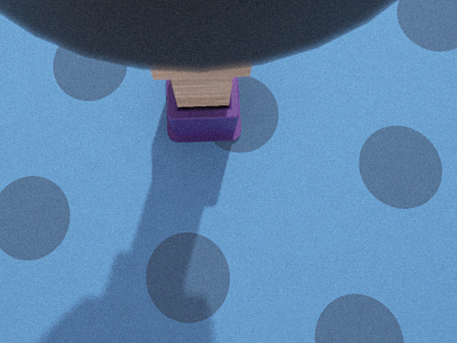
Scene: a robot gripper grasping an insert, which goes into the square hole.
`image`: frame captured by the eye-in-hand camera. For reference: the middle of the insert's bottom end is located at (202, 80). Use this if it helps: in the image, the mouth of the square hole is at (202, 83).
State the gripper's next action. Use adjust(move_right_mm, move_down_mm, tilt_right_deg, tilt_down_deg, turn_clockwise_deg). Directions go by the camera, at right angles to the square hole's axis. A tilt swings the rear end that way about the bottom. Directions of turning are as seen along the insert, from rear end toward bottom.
adjust(0.0, 0.1, 0, 0, 0)
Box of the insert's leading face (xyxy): [176, 55, 228, 106]
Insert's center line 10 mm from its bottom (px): (201, 72)
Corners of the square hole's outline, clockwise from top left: (175, 58), (226, 56), (229, 107), (177, 109)
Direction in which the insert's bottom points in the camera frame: [0.06, 0.32, 0.95]
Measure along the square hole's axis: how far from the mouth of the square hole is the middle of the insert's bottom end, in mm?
Hard to tell from nearly end-on: roughly 0 to 11 mm. A look from the side would settle it.
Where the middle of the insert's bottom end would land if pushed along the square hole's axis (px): (202, 82)
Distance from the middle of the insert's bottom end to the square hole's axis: 0.1 mm
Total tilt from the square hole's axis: 0°
